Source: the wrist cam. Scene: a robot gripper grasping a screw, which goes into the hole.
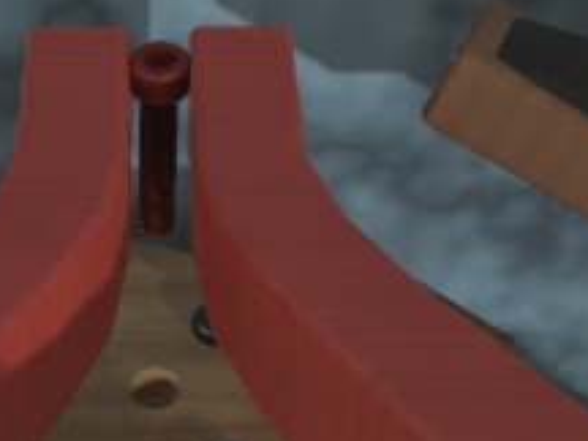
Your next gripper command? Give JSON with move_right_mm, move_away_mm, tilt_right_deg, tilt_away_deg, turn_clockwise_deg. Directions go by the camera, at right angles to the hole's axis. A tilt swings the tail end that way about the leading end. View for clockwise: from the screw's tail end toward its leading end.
{"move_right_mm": -0.3, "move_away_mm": -3.3, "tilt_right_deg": -1, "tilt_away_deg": 5, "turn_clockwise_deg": 0}
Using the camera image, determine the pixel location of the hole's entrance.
(155, 388)
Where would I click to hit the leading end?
(156, 224)
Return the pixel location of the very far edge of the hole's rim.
(155, 372)
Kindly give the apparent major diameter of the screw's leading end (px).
37 px
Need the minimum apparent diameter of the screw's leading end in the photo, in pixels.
26 px
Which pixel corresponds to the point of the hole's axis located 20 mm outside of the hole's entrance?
(152, 201)
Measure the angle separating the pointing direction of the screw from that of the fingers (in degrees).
83 degrees
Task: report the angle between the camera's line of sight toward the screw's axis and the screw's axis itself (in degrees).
45 degrees
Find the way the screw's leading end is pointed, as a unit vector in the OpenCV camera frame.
[-0.01, 0.74, 0.67]
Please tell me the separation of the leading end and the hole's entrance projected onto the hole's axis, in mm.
15 mm
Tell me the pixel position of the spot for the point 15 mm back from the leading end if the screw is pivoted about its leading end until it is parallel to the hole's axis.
(154, 70)
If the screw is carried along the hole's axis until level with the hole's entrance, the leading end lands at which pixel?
(159, 360)
